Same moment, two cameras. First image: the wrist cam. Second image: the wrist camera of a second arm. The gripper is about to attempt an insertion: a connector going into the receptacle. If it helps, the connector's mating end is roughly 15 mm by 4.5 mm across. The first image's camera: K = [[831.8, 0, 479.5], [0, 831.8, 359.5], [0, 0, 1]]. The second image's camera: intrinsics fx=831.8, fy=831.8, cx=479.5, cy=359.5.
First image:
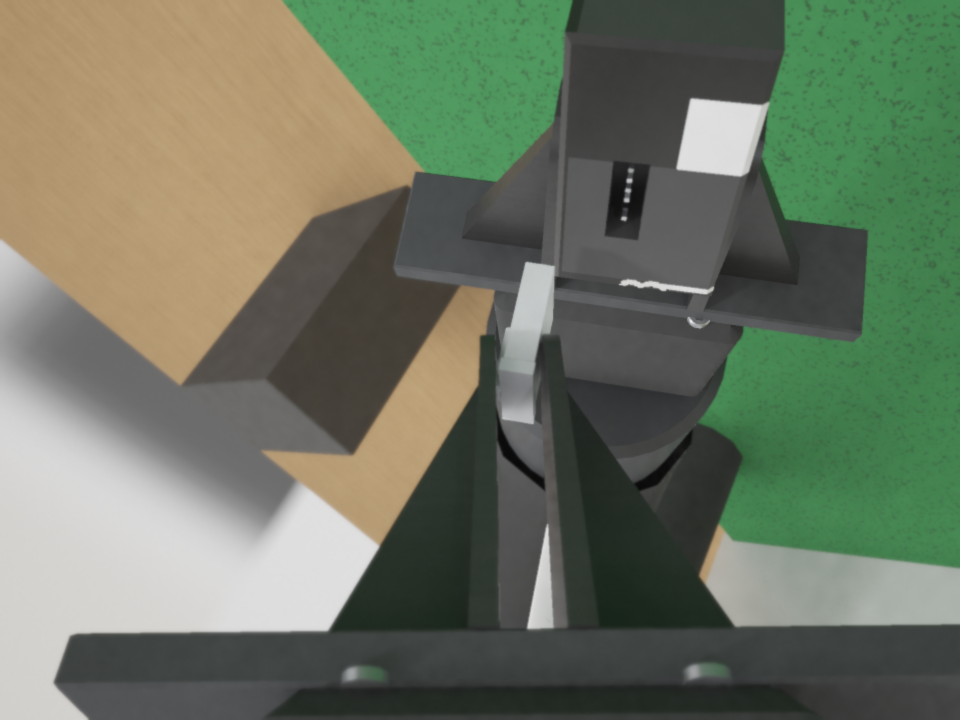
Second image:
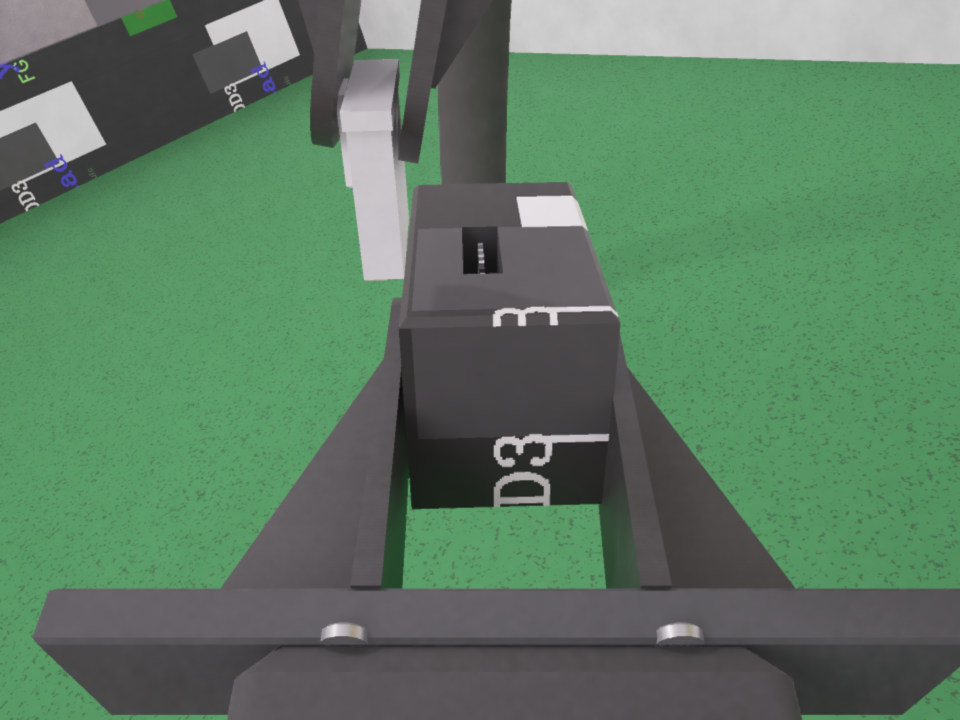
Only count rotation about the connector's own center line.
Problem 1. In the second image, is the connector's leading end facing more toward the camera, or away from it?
away
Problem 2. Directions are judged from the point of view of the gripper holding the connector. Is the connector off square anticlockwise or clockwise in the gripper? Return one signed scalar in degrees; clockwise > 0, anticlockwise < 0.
-2
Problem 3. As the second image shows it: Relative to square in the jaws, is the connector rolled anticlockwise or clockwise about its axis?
anticlockwise
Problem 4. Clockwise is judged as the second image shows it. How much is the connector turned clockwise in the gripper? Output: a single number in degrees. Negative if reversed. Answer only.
-2
